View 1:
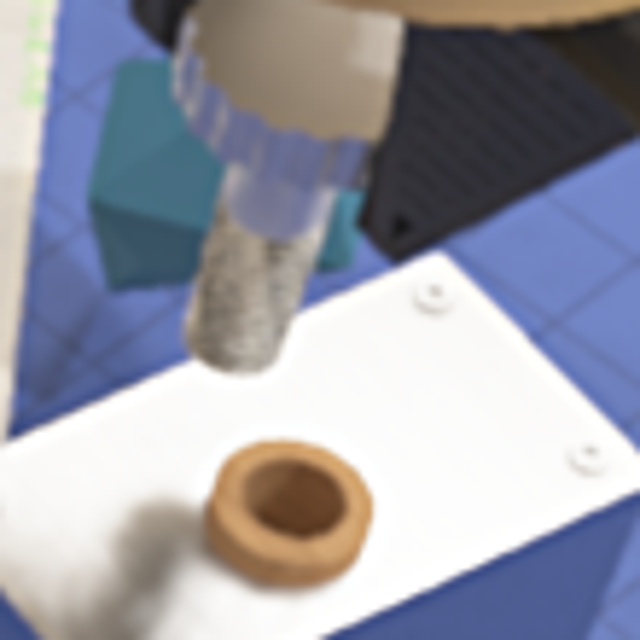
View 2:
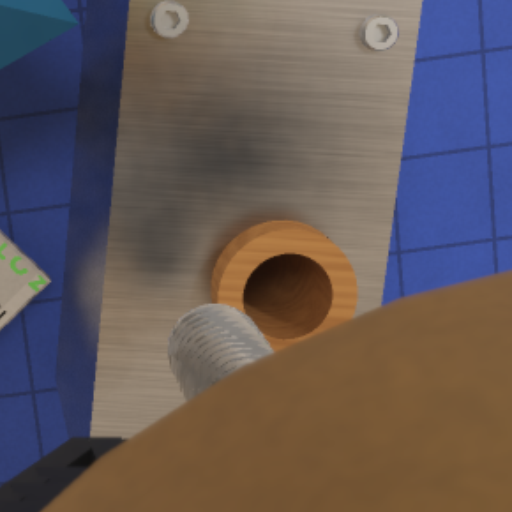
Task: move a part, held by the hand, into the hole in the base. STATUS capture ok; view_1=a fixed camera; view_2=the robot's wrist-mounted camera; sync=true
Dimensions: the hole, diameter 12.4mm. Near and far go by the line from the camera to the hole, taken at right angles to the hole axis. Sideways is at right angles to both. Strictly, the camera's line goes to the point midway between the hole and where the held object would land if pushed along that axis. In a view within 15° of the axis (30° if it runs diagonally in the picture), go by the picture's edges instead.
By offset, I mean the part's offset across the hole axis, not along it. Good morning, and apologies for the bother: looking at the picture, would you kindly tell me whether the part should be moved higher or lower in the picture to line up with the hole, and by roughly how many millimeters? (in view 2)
Higher, by 1 mm
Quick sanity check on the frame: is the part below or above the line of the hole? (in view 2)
Below
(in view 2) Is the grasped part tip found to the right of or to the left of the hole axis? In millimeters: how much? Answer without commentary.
13 mm left
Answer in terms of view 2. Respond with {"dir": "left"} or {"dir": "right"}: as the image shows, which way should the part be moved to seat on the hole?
{"dir": "right"}
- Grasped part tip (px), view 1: (233, 343)
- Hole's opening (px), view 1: (294, 498)
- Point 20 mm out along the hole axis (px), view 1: (328, 392)
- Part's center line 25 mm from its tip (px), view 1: (274, 203)
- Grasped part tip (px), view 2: (212, 346)
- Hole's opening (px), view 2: (287, 296)
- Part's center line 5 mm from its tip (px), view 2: (221, 361)
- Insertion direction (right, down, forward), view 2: [0.00, -0.19, 0.98]
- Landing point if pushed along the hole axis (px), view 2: (189, 306)
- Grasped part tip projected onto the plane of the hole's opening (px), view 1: (208, 427)
